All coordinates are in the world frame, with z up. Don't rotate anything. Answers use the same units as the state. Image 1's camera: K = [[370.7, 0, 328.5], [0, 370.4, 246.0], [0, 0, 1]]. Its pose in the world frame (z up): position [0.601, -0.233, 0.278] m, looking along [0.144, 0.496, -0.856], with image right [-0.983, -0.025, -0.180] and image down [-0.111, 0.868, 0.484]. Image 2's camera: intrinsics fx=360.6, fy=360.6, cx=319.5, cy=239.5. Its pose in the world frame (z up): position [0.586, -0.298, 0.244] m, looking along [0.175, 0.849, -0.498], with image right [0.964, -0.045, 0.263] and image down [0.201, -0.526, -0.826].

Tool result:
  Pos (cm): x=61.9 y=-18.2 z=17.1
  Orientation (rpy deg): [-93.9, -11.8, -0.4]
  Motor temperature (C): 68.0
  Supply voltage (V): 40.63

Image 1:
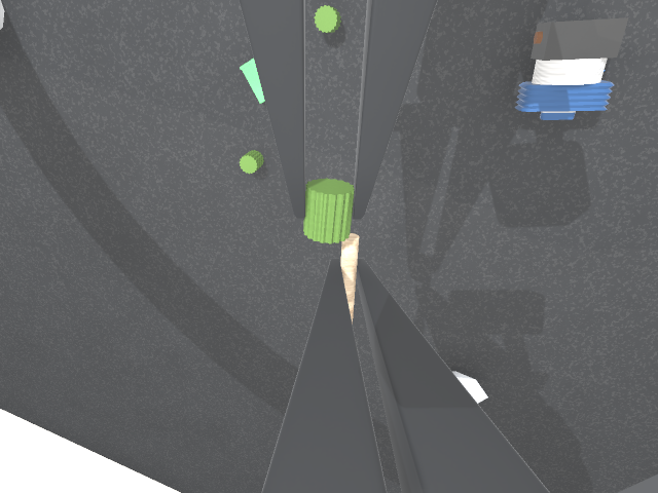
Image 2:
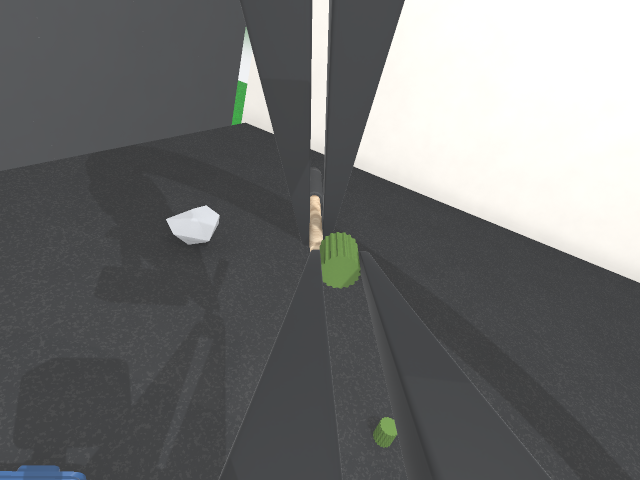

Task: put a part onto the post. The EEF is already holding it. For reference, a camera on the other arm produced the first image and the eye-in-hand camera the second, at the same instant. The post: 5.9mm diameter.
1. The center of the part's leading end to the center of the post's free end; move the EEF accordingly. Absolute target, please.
x=61.1 y=-17.9 z=16.5
